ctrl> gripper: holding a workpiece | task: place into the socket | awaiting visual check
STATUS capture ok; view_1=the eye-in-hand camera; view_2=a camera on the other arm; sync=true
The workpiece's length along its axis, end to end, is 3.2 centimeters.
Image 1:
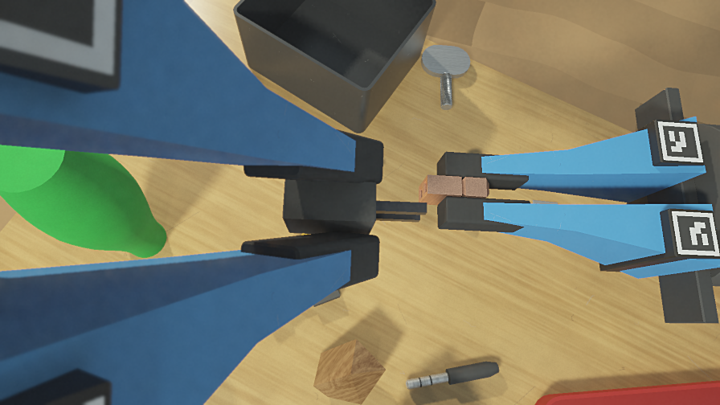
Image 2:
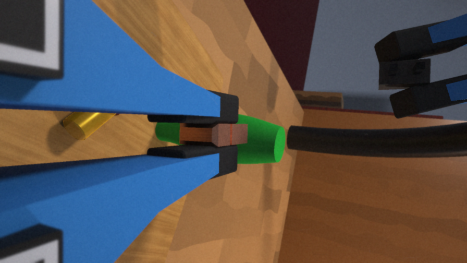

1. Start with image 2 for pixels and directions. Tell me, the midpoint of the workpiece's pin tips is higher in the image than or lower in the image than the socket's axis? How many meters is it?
0.023 m higher
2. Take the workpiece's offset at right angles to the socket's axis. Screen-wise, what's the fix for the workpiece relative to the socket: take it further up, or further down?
Take it further down on the screen.
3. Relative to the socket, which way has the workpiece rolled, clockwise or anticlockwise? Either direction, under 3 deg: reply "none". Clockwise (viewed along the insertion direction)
none
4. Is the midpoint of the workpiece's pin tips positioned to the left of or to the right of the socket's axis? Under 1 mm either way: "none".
Right
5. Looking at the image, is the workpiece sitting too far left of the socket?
No
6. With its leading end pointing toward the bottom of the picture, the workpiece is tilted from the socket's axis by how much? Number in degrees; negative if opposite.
1
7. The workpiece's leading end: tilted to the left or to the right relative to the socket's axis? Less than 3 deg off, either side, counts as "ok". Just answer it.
ok
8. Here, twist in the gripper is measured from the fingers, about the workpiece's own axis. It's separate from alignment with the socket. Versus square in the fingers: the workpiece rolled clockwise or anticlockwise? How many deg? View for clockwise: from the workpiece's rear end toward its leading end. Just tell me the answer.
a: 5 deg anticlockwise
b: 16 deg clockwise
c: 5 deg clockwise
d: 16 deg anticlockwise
d
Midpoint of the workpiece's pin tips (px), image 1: [422, 212]
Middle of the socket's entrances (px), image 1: [423, 189]
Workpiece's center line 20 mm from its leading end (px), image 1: [339, 209]
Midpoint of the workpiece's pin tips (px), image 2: [406, 66]
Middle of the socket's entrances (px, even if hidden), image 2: [230, 132]
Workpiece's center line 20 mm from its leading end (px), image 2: [402, 75]
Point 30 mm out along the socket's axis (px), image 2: [258, 131]
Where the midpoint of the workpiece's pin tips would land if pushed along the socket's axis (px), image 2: [410, 58]
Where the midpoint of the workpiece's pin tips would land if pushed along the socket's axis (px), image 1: [479, 215]
